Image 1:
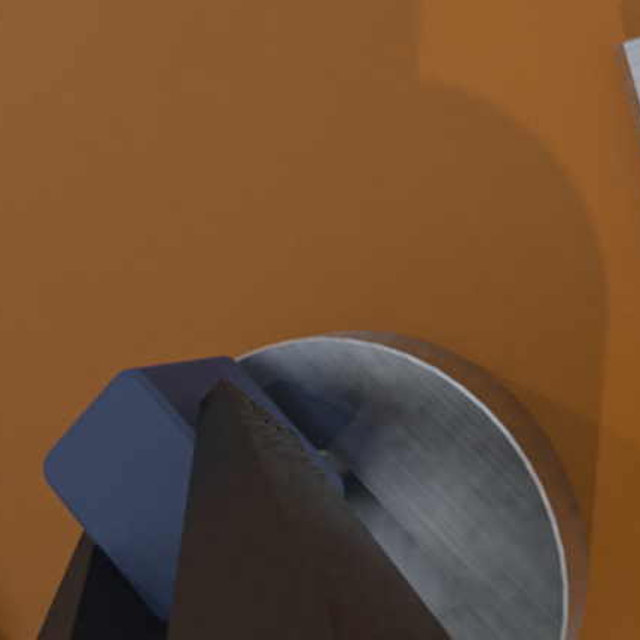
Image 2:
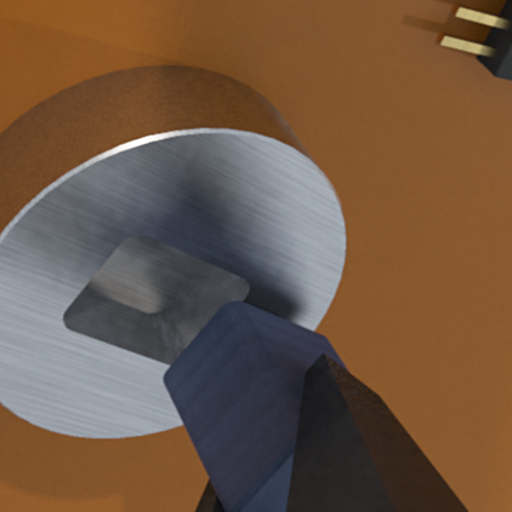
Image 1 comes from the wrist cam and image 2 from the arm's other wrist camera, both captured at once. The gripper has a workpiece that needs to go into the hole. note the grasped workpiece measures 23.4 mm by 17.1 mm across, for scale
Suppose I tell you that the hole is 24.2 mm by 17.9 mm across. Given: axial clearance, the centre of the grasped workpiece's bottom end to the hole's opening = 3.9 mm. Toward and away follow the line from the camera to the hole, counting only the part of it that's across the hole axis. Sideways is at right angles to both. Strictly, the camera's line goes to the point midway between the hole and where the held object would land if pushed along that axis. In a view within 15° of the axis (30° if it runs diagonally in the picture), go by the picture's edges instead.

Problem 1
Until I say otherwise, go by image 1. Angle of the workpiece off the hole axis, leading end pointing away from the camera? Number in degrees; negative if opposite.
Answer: -1
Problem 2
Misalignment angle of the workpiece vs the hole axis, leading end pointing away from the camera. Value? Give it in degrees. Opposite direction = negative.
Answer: -1
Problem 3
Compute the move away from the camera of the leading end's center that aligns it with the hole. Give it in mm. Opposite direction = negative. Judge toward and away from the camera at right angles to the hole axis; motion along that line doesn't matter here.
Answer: -4
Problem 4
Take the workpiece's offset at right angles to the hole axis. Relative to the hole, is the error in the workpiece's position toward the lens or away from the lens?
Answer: Away from the lens
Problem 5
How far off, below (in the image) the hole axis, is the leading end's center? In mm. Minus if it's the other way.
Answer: -16
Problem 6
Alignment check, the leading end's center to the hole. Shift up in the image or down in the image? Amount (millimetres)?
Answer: down, 16 mm
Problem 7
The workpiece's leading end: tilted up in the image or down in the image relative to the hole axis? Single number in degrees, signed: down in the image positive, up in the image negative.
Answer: 2
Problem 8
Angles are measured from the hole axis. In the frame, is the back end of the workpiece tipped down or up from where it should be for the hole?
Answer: up
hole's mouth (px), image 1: (343, 565)
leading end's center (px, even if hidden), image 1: (243, 464)
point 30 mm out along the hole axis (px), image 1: (257, 626)
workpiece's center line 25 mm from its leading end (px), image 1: (152, 494)
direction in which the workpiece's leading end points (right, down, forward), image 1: [0.42, 0.12, 0.90]
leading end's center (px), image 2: (246, 357)
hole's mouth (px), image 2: (159, 303)
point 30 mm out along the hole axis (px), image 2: (232, 463)
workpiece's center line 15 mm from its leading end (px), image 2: (288, 431)
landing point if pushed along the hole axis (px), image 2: (237, 339)
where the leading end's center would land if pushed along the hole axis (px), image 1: (255, 460)
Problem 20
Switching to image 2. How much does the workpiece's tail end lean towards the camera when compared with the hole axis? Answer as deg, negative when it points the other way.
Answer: -1
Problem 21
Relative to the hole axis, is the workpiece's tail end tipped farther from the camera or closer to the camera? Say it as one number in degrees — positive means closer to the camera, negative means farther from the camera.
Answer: -1
